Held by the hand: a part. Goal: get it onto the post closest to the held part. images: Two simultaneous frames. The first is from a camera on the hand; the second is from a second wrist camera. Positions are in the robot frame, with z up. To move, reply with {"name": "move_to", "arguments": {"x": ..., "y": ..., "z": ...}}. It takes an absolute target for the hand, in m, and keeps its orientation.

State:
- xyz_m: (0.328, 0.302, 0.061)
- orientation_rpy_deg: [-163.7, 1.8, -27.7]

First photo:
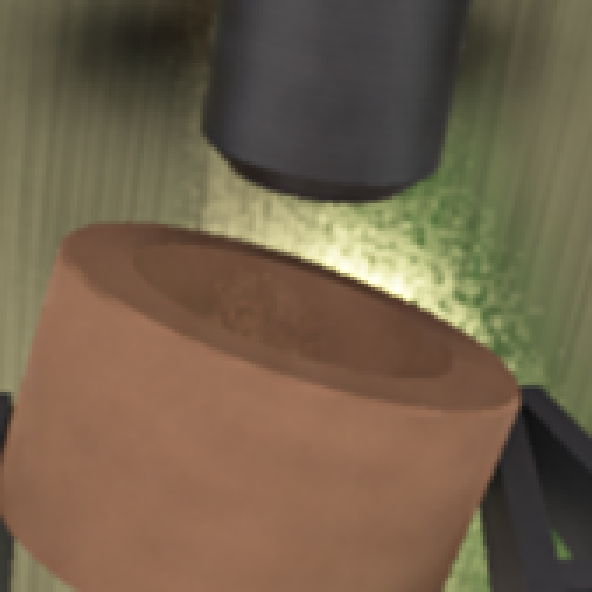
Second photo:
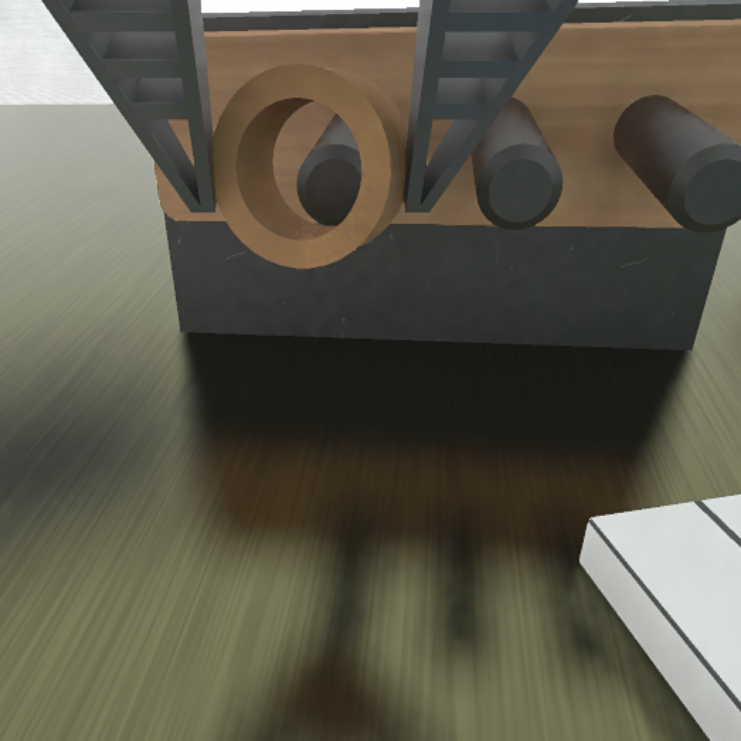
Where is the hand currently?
(0.328, 0.302, 0.061)

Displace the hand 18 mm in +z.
{"name": "move_to", "arguments": {"x": 0.328, "y": 0.302, "z": 0.079}}
